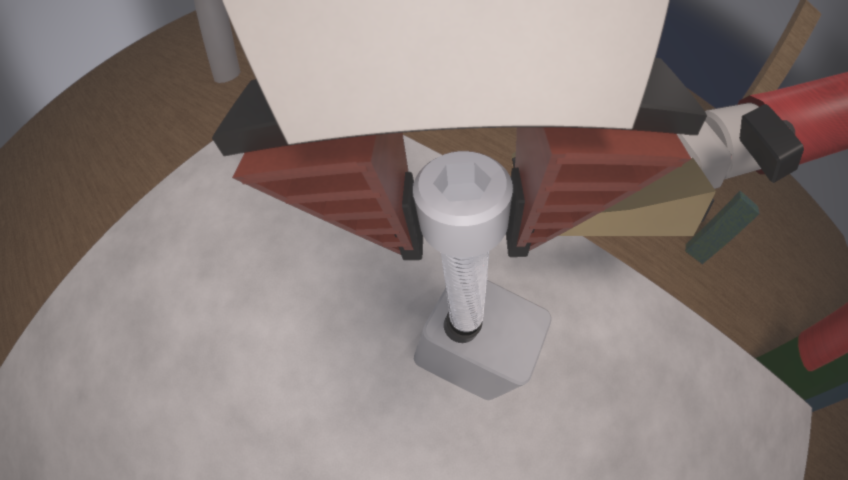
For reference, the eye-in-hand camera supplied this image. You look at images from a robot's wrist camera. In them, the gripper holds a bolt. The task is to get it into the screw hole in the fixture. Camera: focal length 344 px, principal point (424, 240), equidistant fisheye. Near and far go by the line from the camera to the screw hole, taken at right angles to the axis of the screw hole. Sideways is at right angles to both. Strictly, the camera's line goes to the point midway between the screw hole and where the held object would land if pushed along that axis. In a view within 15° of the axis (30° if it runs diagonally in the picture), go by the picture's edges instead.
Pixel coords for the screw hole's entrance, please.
(464, 320)
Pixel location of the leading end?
(466, 316)
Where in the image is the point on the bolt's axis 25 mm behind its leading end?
(466, 294)
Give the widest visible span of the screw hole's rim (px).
31 px
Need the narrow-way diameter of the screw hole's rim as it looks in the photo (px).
29 px
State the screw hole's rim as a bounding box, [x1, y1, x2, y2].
[449, 306, 480, 335]
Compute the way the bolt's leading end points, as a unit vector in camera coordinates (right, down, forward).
[0.12, 0.55, 0.83]
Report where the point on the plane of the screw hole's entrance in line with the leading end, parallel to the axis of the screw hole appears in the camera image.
(459, 328)
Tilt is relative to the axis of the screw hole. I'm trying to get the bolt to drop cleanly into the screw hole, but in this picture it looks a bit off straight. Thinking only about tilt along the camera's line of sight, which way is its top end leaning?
Toward the camera
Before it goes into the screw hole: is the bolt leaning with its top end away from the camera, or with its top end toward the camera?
toward
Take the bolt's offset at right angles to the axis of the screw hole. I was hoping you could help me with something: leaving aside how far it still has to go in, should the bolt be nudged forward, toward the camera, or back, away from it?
back
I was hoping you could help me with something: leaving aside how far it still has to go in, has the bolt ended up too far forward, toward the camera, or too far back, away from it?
forward
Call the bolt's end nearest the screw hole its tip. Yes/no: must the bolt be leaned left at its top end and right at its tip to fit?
no
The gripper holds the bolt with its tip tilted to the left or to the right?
The tip is tilted to the right.
